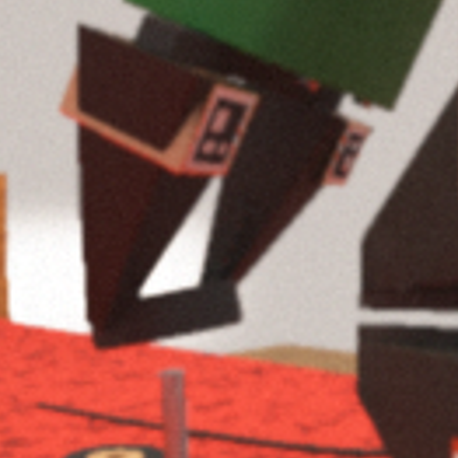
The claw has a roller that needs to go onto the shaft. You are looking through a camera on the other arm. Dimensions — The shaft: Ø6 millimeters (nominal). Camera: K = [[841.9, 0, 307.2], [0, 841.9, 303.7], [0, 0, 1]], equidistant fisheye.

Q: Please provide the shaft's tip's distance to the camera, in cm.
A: 19.9 cm
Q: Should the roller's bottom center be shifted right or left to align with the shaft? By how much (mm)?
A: 0 mm
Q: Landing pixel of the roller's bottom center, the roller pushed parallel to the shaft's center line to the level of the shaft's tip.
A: (170, 373)
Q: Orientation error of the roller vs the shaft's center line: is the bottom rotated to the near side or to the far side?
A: Near side
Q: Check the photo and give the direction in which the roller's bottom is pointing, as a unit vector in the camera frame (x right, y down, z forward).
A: [0.19, 0.98, 0.02]
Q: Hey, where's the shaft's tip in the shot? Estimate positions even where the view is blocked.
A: (172, 371)
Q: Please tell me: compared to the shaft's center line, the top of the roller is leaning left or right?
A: Left
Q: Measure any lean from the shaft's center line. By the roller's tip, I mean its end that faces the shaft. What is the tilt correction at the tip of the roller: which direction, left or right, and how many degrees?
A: Left, 9.1°
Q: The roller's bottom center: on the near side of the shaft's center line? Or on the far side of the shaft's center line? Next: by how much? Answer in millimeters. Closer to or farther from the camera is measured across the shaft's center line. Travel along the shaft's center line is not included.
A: Can't tell exactly from this view: somewhere between 16 mm to the near side and 3 mm to the far side. I'd look again from closer, or from another side.
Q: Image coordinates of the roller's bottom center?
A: (168, 336)
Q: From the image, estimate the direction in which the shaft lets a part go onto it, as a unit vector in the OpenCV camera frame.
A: [0.02, 0.99, 0.10]
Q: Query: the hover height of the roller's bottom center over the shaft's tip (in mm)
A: 9
